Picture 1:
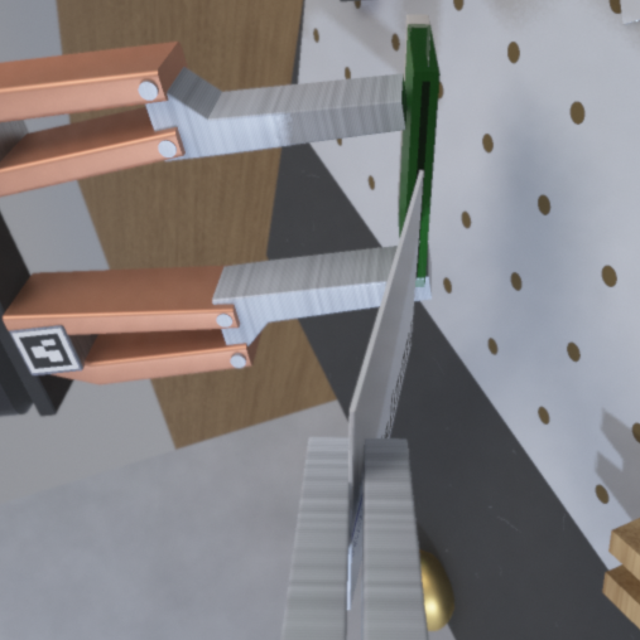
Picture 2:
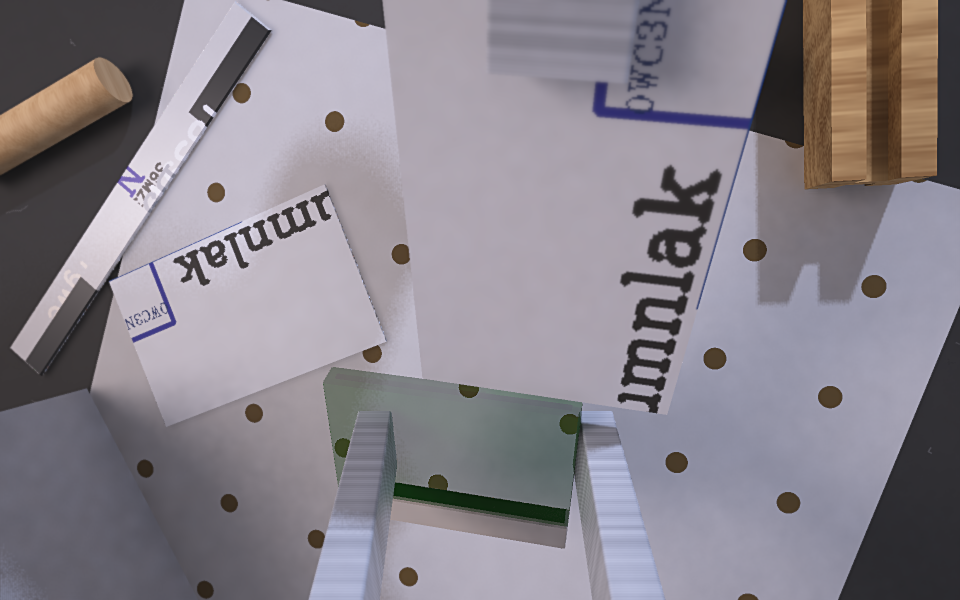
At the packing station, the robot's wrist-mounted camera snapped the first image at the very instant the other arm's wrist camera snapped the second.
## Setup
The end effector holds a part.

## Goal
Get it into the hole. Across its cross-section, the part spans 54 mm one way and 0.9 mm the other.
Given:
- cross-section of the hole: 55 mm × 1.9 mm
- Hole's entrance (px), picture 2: (450, 391)
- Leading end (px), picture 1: (415, 263)
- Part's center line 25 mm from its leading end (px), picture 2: (548, 313)
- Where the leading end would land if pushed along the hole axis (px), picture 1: (414, 258)
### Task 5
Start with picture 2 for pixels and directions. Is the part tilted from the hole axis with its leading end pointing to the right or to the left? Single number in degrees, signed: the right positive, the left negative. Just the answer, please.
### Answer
0.8
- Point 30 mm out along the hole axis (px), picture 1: (426, 252)
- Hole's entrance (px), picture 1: (419, 188)
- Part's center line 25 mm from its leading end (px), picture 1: (400, 320)
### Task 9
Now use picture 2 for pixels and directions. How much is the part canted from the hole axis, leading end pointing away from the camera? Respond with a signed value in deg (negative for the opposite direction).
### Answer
10.4
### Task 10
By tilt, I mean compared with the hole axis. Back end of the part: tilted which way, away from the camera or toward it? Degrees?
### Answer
Toward the camera, 10.4°
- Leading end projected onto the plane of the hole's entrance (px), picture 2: (540, 403)
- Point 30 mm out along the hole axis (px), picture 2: (448, 277)
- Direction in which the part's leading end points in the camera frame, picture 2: [0.01, 0.73, 0.68]
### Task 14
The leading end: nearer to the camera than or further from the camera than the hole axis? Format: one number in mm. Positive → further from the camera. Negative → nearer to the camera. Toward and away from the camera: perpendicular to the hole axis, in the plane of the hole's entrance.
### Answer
-3.2
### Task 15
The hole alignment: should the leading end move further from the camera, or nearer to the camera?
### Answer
Further
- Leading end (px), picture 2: (541, 395)
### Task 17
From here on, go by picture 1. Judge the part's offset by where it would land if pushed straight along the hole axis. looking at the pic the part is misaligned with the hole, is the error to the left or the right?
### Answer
to the left
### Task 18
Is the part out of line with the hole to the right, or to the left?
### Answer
left
